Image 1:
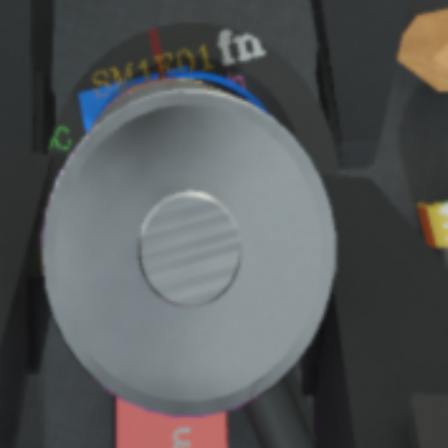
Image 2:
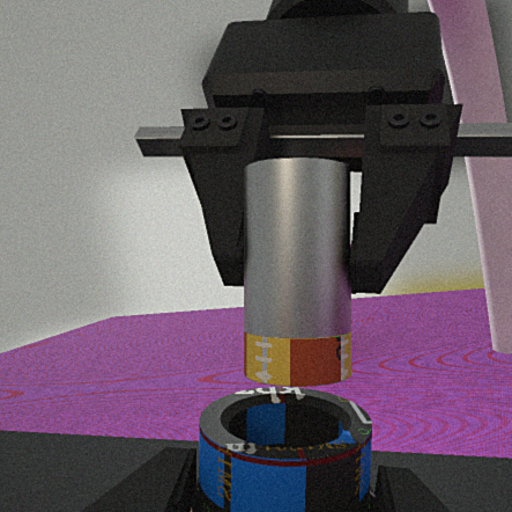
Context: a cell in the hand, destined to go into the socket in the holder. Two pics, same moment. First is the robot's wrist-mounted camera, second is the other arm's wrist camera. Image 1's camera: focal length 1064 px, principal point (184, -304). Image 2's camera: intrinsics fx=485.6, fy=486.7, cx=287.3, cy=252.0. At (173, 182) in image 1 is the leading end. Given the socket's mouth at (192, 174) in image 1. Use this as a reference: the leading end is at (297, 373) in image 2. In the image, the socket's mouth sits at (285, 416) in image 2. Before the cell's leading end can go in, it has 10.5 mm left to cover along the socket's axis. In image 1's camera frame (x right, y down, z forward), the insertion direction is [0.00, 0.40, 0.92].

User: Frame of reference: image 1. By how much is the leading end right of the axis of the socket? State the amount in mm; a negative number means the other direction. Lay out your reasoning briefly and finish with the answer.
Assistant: Leading end at (173, 182), socket at (192, 174)
Gap along the axis ≈ 10.5 mm
Pushed straight in, it lands at (174, 181)
Its miss has a component of 17.6 px left
Scale that way ≈ 7.07 px/mm
Offset = 17.6 / 7.07 = 2.5 mm
Answer: -2.5
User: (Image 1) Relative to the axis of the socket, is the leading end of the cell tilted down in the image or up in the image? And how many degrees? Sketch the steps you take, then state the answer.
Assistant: Leading end at (173, 182)
50 mm back along its center line: (189, 246)
If it were straight, that would be at (166, 191)
The difference has a component of 55.8 px down in the image
At about 12.59 px/mm, that's 55.8 / 12.59 = 4.4 mm
Its tail end leans asin(4.4 / 50) = 5° that way, so its leading end points up in the image
Answer: up, 5 degrees
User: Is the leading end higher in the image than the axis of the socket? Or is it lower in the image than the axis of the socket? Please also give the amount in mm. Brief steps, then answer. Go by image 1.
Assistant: Leading end at (173, 182), socket at (192, 174)
Gap along the axis ≈ 10.5 mm
Pushed straight in, it lands at (174, 181)
Its miss has a component of 6.9 px down in the image
Scale that way ≈ 7.76 px/mm
Offset = 6.9 / 7.76 = 0.9 mm
Answer: lower, 0.9 mm
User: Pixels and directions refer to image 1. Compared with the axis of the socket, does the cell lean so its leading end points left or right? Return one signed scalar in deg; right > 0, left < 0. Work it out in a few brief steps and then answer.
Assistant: Leading end at (173, 182)
50 mm back along its center line: (189, 246)
If it were straight, that would be at (166, 191)
The difference has a component of 23.3 px right
At about 11.31 px/mm, that's 23.3 / 11.31 = 2.1 mm
Its tail end leans asin(2.1 / 50) = 2° that way, so its leading end points left
Answer: -2
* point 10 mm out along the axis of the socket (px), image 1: (192, 174)
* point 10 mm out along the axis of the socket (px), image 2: (287, 376)
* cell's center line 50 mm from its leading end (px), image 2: (297, 167)
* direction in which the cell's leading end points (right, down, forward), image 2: [0.00, 1.00, -0.02]
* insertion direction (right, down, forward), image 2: [-0.03, 1.00, 0.07]
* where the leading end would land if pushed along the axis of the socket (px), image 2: (296, 416)
